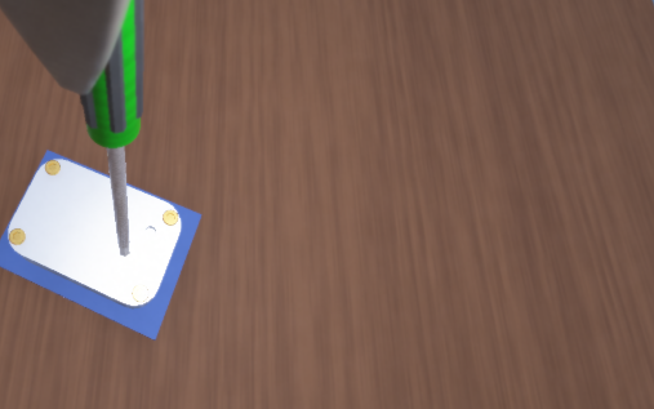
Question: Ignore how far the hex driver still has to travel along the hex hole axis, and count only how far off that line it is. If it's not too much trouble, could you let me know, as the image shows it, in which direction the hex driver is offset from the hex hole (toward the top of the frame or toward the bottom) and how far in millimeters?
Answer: Toward the bottom of the frame, 11.3 mm
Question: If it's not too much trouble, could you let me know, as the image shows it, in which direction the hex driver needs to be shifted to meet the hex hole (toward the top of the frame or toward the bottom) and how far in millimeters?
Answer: Toward the top of the frame, 11.3 mm
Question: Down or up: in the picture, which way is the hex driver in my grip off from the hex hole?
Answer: down
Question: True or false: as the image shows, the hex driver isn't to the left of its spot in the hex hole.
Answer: False
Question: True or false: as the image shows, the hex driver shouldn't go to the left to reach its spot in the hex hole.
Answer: True
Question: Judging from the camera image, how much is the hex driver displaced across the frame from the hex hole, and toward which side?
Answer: 10.5 mm toward the left
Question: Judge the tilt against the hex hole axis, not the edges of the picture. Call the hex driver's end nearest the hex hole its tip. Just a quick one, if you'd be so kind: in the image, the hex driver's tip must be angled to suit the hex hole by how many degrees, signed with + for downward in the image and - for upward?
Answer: -9.0°
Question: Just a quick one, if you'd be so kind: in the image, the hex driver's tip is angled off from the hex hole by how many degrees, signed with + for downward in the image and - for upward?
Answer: +9.0°
